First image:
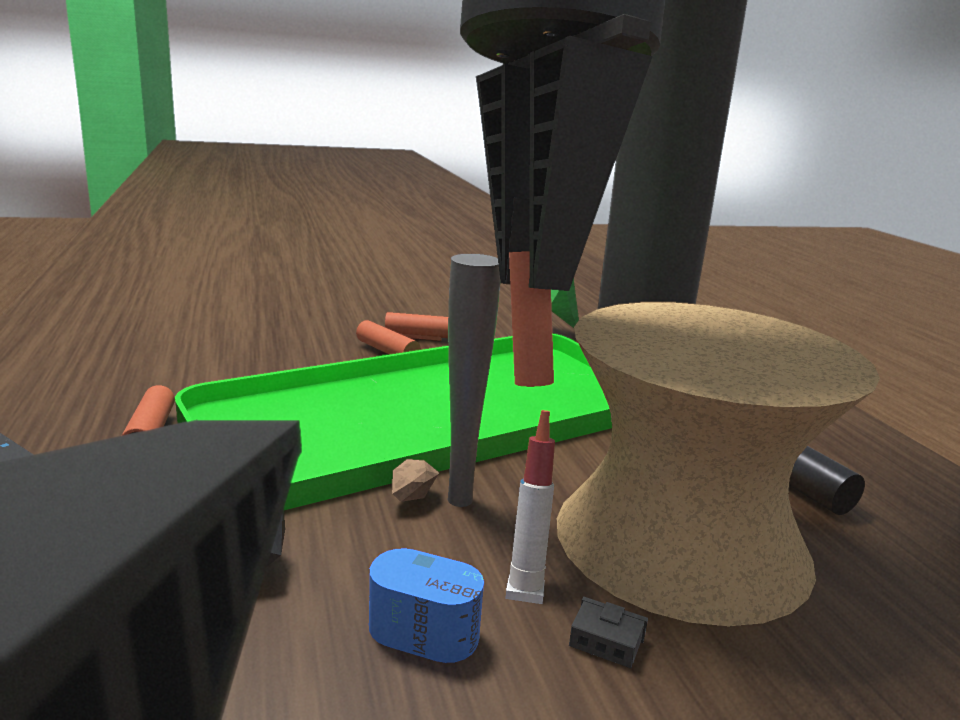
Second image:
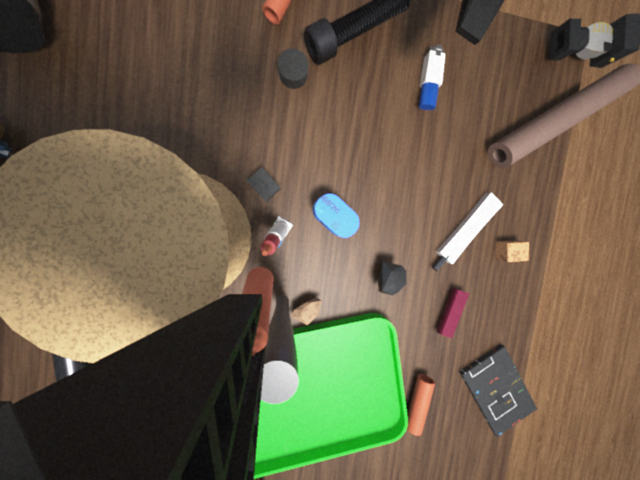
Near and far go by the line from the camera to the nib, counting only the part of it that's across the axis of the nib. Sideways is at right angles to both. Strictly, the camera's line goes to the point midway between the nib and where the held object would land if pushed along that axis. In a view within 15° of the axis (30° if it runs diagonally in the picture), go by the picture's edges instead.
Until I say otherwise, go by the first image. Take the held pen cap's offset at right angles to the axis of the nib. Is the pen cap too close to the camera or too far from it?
Too far
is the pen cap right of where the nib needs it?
no
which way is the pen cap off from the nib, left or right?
left
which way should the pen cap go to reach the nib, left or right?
right
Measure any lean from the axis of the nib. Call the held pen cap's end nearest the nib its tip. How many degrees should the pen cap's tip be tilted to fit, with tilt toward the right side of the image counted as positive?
-8°
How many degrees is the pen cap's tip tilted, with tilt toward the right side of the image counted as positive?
8°
